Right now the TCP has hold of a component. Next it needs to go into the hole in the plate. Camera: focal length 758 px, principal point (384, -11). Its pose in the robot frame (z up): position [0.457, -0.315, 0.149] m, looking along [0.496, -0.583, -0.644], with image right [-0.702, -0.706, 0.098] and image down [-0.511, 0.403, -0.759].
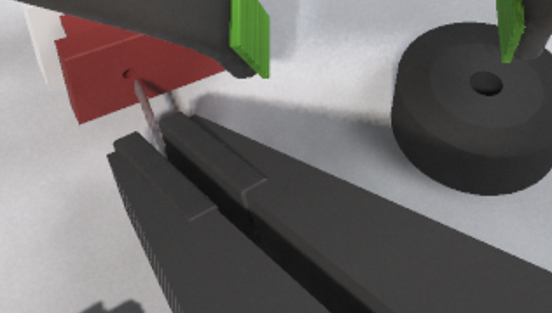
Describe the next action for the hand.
Swing the component's tail end 5 degrees to the right, pivoting on its tip. Shift the component 0.6 mm to the left and 0.9 mm nearer to the camera. Then push it straight in.
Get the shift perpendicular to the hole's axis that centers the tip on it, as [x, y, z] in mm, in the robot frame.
[0.1, 0.7, 0.7]
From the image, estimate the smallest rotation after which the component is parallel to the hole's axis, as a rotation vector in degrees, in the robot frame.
[0, -1, 5]
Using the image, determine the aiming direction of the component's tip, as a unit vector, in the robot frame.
[0.96, -0.28, -0.01]
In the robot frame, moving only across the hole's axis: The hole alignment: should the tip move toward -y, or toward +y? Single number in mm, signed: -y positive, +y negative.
-0.7
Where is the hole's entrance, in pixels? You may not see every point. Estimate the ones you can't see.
(129, 73)
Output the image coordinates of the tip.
(135, 80)
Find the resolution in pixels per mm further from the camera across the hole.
2.9
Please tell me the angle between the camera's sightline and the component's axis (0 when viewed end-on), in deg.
46 degrees
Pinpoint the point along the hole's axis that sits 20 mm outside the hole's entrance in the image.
(160, 132)
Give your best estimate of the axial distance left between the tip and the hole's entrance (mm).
2.0 mm
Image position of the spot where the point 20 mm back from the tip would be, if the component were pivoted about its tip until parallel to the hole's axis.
(167, 140)
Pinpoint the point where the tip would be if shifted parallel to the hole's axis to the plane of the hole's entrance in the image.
(132, 74)
